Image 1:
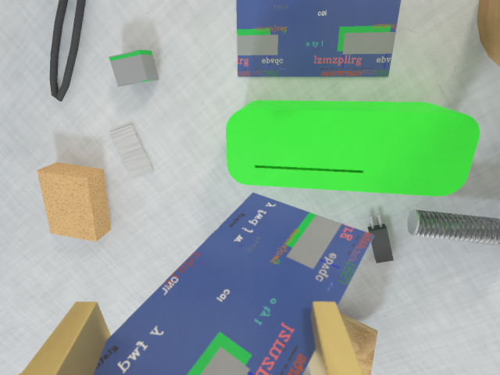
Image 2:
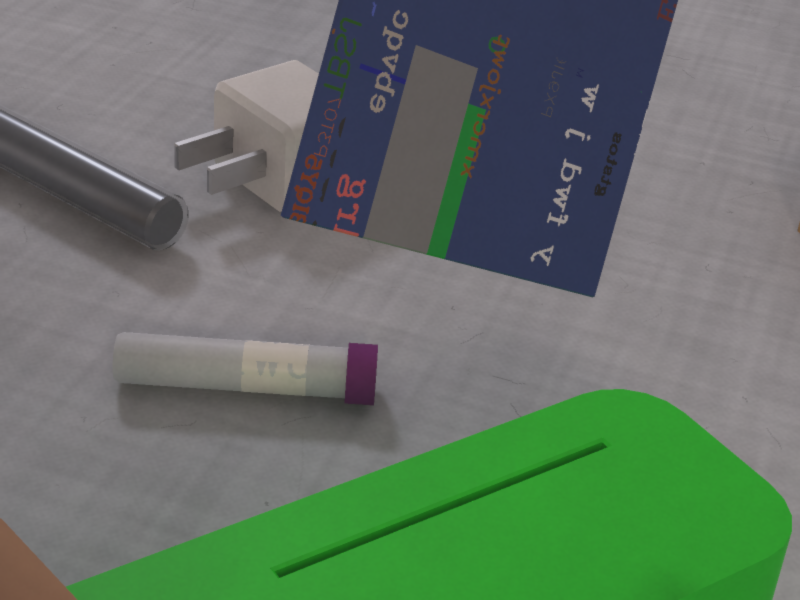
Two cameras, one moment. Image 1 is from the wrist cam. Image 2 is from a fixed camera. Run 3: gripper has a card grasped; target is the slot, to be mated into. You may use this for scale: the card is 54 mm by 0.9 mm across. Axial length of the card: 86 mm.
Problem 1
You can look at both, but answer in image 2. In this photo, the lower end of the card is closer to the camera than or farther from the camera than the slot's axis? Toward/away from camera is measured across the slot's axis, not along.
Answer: farther
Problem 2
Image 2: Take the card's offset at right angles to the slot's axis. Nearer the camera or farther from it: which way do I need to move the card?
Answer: Nearer the camera.
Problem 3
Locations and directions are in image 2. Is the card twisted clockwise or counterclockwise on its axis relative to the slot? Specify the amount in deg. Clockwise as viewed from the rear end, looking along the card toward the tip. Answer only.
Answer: counterclockwise, 1 degree
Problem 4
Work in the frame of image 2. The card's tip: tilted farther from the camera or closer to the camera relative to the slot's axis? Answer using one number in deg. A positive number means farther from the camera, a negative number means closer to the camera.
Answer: -32
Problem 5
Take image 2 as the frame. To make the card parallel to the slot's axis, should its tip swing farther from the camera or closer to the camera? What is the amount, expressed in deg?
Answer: farther, 32 degrees
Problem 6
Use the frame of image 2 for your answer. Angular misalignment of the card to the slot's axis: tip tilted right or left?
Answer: left
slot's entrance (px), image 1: (307, 169)
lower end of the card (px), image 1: (306, 211)
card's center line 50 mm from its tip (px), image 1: (230, 310)
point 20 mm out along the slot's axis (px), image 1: (307, 183)
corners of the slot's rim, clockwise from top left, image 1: (256, 165), (361, 170), (360, 173), (256, 168)
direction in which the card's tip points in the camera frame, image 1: [0.59, -0.58, 0.57]
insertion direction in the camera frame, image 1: [0.17, -0.38, 0.91]
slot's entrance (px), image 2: (451, 503)
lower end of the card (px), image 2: (451, 260)
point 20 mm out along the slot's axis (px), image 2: (464, 387)
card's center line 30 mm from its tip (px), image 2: (514, 29)
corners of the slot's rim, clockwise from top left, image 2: (281, 566), (597, 441), (602, 447), (286, 572)
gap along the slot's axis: 36 mm
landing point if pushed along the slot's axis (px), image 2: (428, 477)
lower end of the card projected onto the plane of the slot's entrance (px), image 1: (306, 180)
